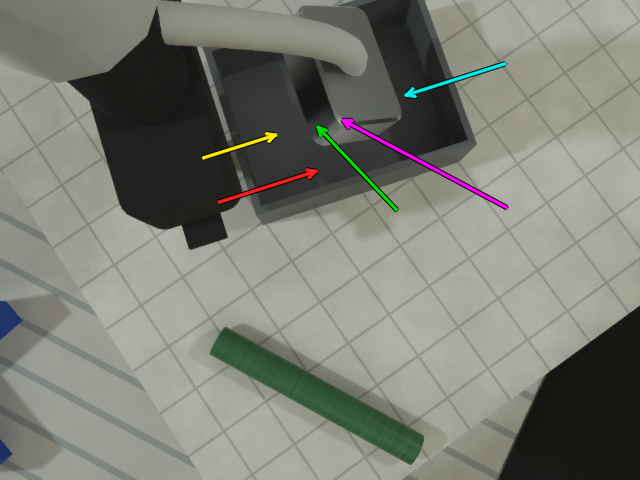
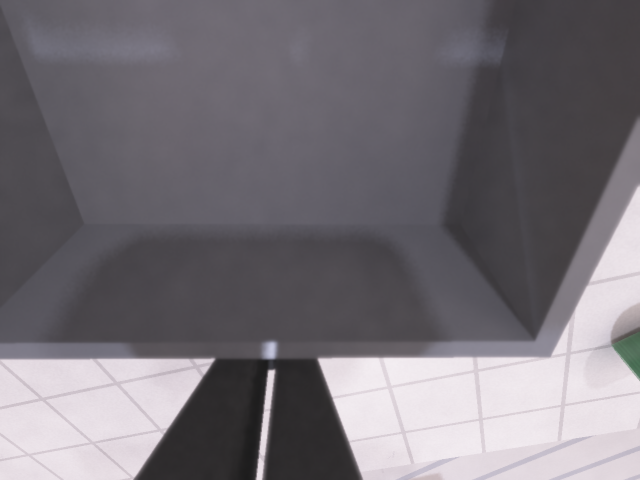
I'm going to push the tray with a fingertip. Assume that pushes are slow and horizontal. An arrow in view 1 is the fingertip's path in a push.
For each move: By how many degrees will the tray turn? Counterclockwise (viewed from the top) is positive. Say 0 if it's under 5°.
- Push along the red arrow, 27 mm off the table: 16
